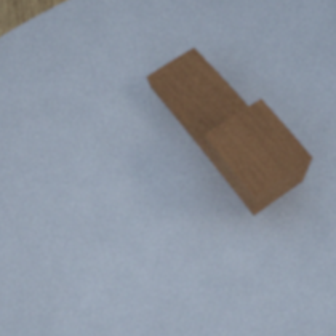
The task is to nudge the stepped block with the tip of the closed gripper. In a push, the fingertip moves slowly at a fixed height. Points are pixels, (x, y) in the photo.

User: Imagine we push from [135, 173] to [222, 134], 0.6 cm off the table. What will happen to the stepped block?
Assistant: It slides, and turns clockwise by about 20° (seen from above).
